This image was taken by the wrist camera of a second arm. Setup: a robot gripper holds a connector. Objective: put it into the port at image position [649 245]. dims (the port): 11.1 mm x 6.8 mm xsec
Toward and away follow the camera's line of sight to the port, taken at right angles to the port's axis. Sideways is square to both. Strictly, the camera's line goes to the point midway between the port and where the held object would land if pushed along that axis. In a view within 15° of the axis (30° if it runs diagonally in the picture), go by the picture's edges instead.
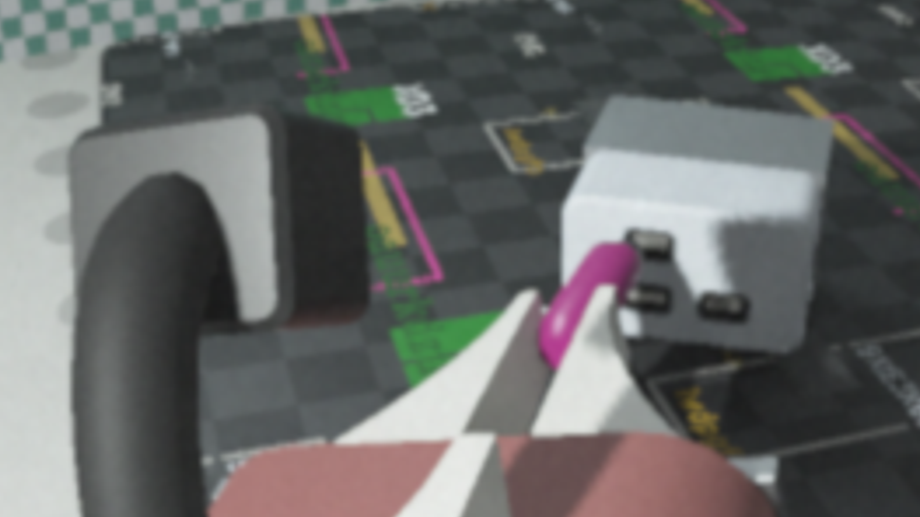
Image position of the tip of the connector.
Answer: (620, 252)
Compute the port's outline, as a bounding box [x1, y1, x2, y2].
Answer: [626, 231, 671, 259]
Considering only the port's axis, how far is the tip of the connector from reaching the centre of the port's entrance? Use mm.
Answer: 11.5 mm
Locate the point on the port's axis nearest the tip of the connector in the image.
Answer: (640, 268)
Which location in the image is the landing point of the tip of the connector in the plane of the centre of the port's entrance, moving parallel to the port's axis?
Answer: (629, 229)
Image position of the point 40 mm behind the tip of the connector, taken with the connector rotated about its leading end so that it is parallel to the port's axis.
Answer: (584, 342)
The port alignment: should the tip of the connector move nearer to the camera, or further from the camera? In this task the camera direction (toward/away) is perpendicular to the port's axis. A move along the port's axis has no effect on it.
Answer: further
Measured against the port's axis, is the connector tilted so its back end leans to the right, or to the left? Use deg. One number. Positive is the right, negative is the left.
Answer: -5
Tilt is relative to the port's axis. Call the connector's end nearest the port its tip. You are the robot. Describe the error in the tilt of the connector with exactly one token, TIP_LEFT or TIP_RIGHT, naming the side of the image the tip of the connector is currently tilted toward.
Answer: TIP_RIGHT
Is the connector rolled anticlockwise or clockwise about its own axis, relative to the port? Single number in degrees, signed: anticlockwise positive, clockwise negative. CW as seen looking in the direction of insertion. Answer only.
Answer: 12
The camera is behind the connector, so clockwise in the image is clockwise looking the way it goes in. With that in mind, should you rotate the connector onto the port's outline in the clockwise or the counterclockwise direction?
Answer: Rotate it in the clockwise direction.
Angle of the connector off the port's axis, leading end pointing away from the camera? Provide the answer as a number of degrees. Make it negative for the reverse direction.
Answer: 1
